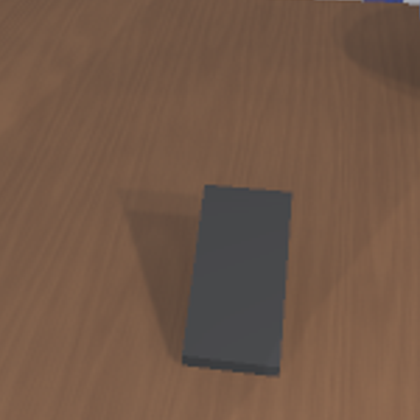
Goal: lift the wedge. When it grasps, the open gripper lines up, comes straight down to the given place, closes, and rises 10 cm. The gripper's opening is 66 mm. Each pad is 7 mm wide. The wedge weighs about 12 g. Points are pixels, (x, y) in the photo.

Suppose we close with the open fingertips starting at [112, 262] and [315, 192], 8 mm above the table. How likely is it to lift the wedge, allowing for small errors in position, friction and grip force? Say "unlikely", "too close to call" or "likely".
unlikely
